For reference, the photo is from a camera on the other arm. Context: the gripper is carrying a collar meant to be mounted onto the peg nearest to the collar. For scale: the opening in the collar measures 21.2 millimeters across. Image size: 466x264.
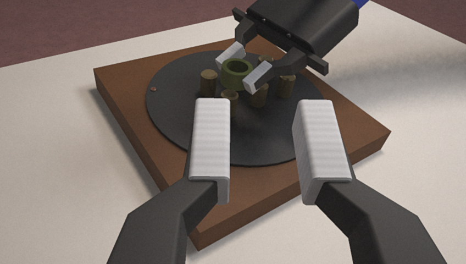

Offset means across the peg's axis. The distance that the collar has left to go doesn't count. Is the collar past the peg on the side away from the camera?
No
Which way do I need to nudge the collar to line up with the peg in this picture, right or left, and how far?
Left, 3.6 mm
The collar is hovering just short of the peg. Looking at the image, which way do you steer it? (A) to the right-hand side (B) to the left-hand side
B
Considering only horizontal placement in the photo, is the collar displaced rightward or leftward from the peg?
It's displaced rightward.
